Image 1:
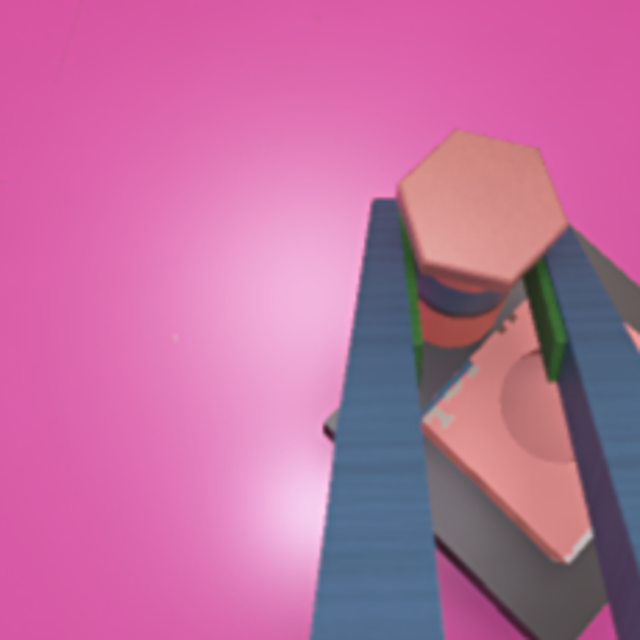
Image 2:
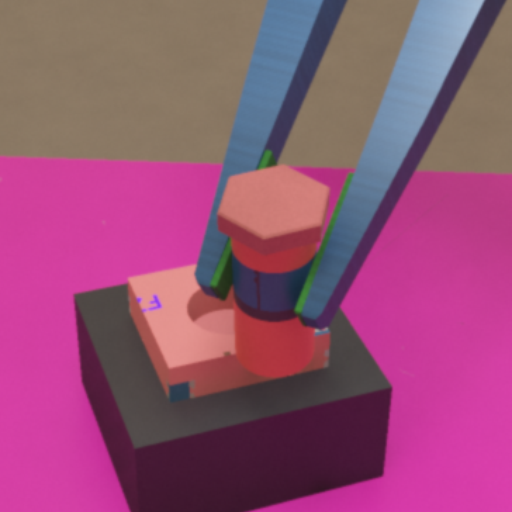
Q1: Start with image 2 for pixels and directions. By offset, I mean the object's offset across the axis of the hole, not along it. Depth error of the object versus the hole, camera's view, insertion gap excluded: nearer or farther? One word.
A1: nearer
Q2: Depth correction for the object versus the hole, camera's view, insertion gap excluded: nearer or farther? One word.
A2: farther
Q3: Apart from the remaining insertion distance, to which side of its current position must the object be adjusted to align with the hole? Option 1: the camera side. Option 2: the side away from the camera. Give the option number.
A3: 2
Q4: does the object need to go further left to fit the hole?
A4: yes
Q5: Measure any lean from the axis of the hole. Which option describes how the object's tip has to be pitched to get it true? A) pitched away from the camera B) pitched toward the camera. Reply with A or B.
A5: B
